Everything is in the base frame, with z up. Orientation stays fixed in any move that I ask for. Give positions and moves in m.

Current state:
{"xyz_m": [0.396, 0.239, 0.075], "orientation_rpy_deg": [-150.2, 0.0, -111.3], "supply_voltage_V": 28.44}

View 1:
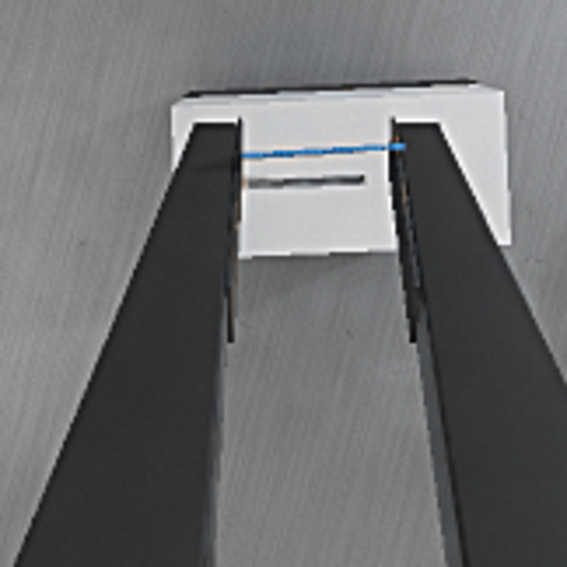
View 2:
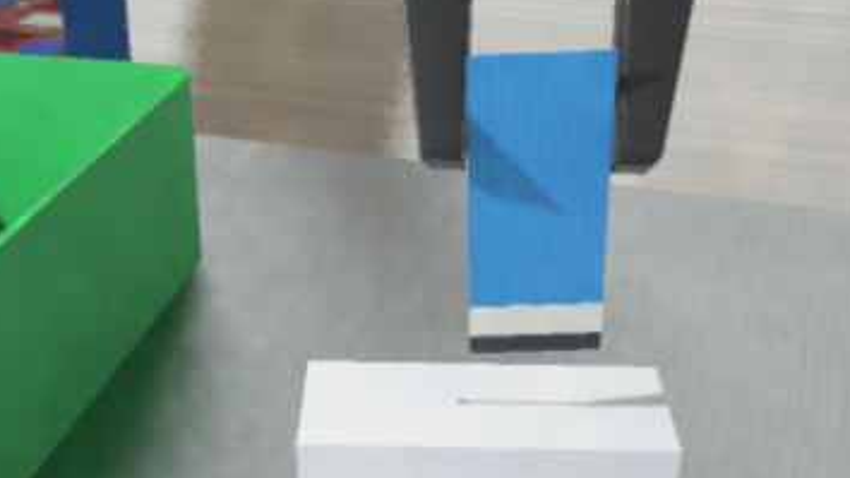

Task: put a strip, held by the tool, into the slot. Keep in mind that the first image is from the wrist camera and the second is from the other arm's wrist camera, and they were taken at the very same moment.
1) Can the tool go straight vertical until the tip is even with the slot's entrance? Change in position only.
[0.000, 0.000, -0.016]
